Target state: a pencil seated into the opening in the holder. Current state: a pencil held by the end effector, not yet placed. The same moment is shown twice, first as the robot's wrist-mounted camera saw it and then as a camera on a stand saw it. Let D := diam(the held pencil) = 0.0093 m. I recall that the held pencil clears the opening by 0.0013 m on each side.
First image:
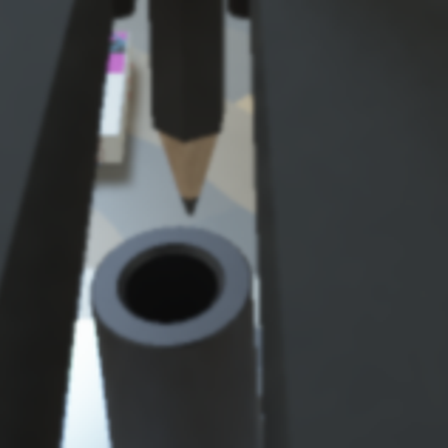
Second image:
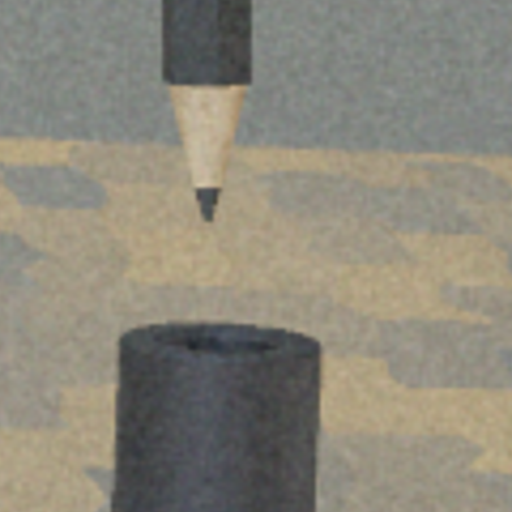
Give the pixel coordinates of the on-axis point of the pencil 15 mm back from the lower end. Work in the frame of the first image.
(188, 111)
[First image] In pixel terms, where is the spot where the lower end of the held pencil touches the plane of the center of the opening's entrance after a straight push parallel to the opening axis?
(196, 286)
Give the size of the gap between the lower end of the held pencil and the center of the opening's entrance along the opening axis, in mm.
12
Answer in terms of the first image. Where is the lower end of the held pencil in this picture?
(190, 213)
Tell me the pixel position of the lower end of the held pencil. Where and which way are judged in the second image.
(207, 221)
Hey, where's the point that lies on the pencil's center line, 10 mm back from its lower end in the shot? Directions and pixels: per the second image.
(207, 123)
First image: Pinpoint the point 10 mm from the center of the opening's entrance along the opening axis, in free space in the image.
(164, 219)
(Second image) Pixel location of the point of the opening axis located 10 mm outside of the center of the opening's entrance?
(225, 242)
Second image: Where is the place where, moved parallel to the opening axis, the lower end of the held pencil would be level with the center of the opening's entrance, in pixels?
(202, 333)
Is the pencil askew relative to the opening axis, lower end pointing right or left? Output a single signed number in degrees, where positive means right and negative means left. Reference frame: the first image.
-3
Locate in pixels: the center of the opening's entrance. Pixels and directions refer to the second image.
(221, 339)
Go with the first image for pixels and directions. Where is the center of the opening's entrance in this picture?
(170, 282)
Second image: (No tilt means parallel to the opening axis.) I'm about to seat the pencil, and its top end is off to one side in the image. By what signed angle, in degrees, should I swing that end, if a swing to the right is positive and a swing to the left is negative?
3°
